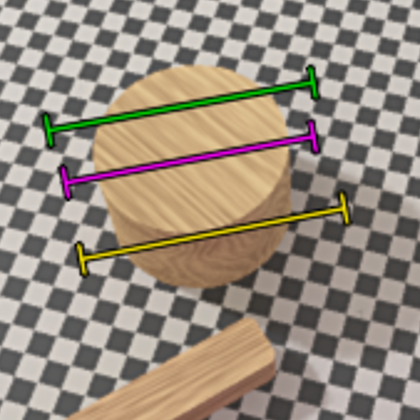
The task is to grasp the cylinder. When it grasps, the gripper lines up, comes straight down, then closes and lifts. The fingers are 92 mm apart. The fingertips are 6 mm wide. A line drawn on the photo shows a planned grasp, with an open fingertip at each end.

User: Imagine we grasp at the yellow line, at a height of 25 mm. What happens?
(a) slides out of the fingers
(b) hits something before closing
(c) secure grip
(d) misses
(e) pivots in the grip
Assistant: a
